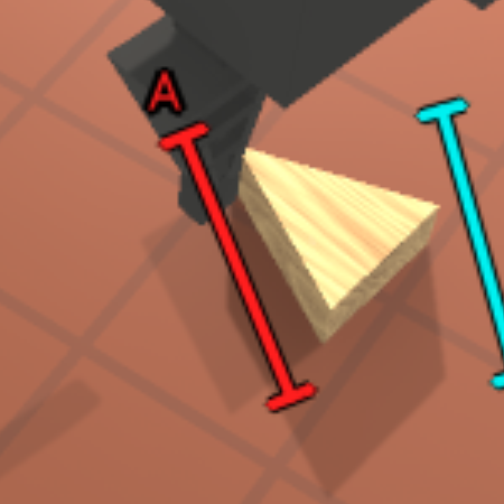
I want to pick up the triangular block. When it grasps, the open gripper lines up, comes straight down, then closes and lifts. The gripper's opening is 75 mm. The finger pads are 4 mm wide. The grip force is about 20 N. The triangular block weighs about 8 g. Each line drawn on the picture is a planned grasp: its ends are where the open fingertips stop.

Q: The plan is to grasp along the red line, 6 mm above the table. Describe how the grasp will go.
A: The fingers miss it, and close on air.
